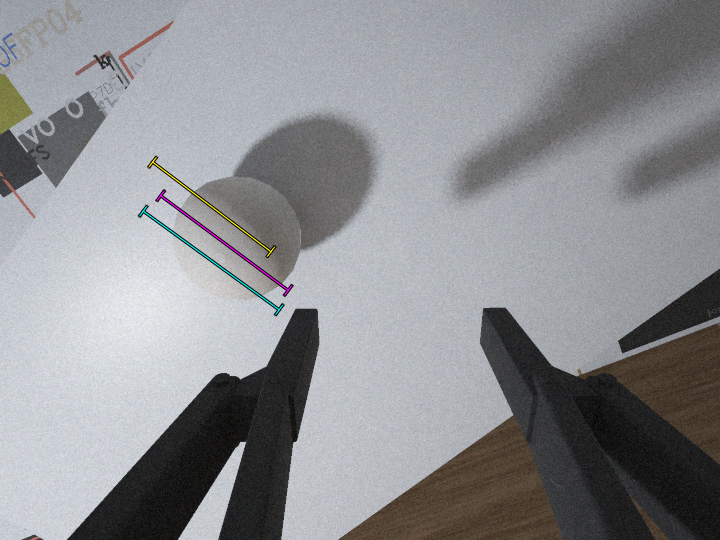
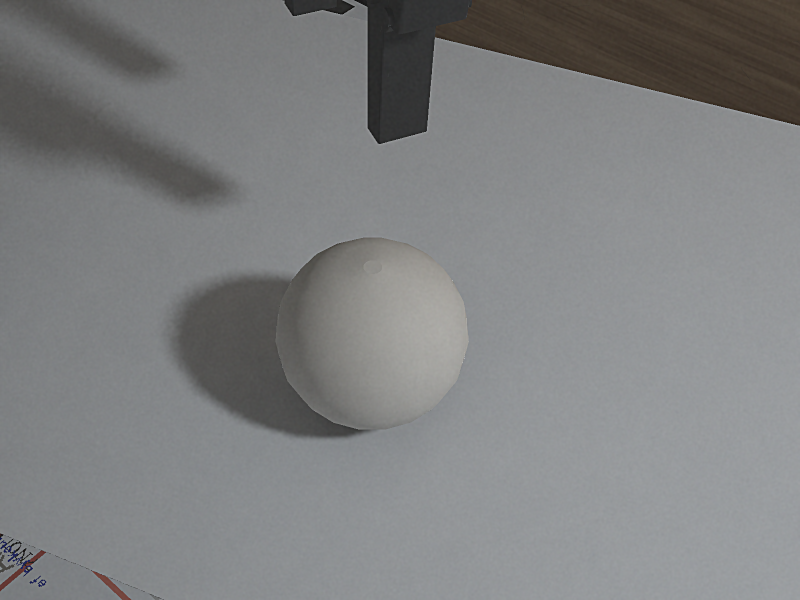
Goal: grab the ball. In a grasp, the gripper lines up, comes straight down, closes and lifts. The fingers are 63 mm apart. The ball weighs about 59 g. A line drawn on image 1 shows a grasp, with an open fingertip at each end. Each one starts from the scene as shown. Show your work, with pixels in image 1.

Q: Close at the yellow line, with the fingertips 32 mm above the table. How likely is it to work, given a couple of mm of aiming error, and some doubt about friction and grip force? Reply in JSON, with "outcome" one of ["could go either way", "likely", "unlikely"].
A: Open fingertips: (152, 162) and (270, 251)
Way in: a finger hits the ball at (255, 273).
Answer: {"outcome": "unlikely"}

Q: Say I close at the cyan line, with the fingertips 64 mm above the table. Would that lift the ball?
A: Open fingertips: (143, 211) and (279, 309)
Way in: clear.
Between the pads: nothing. They close 7 mm short of it.
Answer: No
